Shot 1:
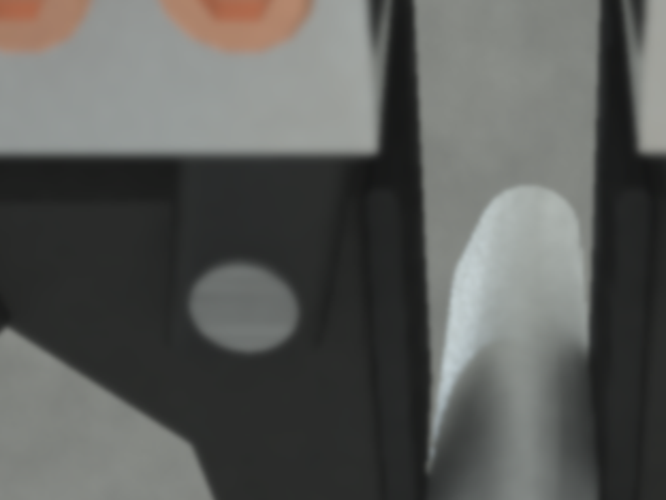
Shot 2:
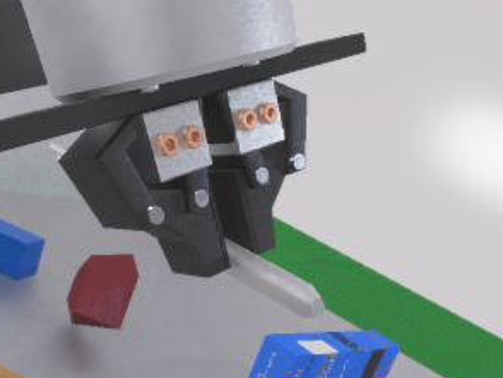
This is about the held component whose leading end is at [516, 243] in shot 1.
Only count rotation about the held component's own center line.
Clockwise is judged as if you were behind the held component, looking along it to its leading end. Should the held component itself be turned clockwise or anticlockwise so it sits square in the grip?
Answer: Anticlockwise
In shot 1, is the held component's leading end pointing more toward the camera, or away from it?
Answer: Away
